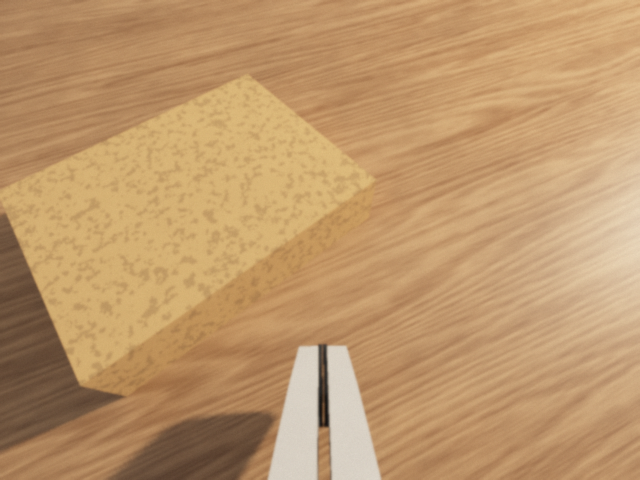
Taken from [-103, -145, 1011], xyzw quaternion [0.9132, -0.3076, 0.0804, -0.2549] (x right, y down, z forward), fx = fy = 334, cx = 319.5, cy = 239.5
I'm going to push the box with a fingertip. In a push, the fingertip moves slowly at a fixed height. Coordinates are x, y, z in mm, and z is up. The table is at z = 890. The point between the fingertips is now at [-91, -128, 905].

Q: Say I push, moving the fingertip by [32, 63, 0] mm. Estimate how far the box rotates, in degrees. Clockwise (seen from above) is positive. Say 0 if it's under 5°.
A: -25
